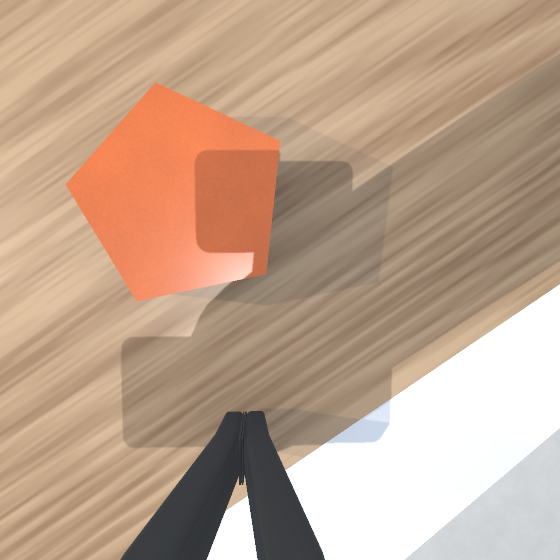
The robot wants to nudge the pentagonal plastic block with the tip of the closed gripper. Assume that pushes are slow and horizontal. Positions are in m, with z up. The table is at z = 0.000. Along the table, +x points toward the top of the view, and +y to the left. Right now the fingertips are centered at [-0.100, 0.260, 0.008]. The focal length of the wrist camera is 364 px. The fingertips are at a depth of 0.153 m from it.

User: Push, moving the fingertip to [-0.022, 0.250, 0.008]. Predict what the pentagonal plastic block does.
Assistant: It slides, and turns counterclockwise by about 20° (seen from above).

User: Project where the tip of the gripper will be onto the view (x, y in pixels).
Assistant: [270, 245]

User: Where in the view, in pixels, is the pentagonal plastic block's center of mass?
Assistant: [190, 203]

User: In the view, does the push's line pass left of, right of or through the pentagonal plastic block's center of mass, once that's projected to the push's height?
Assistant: Right of it

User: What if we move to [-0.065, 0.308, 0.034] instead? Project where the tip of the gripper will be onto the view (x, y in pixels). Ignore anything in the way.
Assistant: [99, 370]

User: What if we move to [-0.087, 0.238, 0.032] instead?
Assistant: [303, 425]

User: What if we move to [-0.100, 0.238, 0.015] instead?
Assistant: [299, 439]
